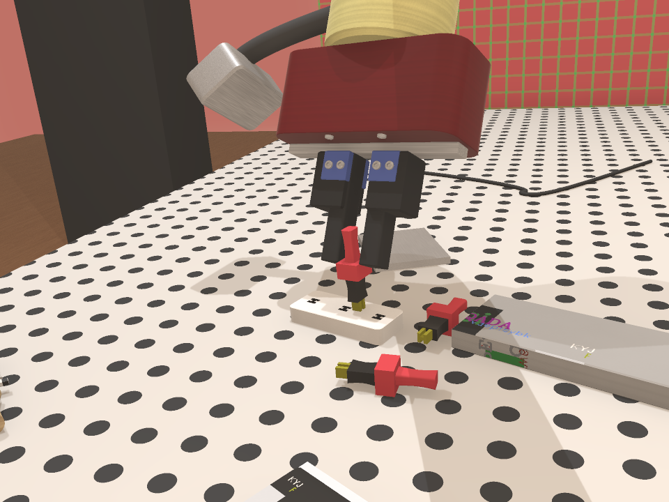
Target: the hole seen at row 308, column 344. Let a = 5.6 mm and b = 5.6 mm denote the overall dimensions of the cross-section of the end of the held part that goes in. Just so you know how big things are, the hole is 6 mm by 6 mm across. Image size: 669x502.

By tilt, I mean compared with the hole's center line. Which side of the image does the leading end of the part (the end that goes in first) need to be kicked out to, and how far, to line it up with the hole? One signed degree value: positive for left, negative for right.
3°
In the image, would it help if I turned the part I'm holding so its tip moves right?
No
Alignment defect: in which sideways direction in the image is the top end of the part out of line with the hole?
Left
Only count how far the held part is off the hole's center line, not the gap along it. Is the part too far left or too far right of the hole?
right
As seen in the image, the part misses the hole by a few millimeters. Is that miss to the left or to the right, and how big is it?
To the right, 8 mm
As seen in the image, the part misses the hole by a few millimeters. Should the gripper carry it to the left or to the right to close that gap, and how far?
To the left, 8 mm
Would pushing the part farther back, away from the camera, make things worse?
No
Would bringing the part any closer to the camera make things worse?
Yes
